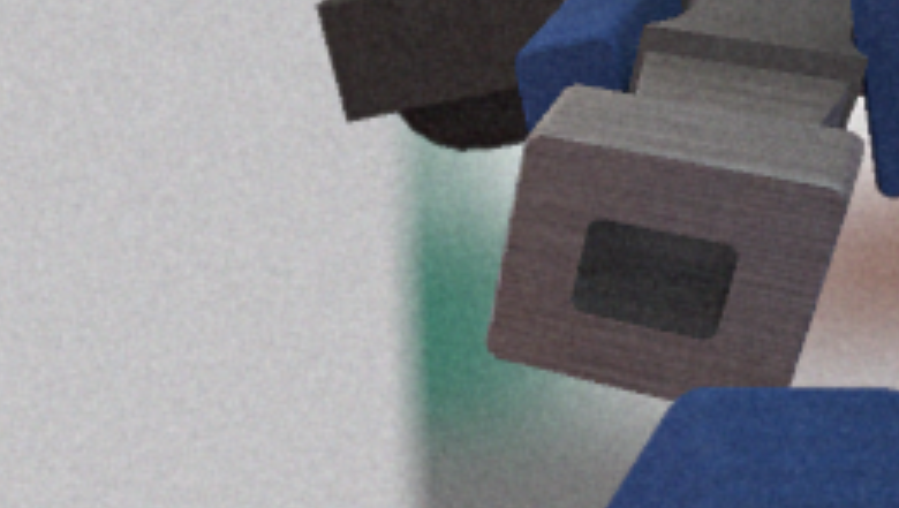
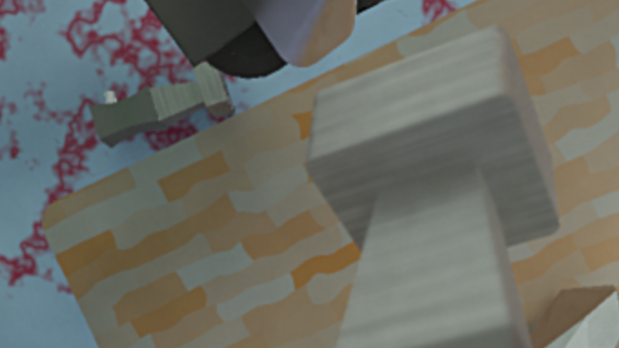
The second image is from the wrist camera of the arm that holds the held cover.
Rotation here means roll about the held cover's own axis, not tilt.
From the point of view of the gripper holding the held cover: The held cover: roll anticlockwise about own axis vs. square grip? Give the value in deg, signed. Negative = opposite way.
22
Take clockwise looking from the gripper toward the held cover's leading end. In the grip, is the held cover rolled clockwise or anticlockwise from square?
anticlockwise
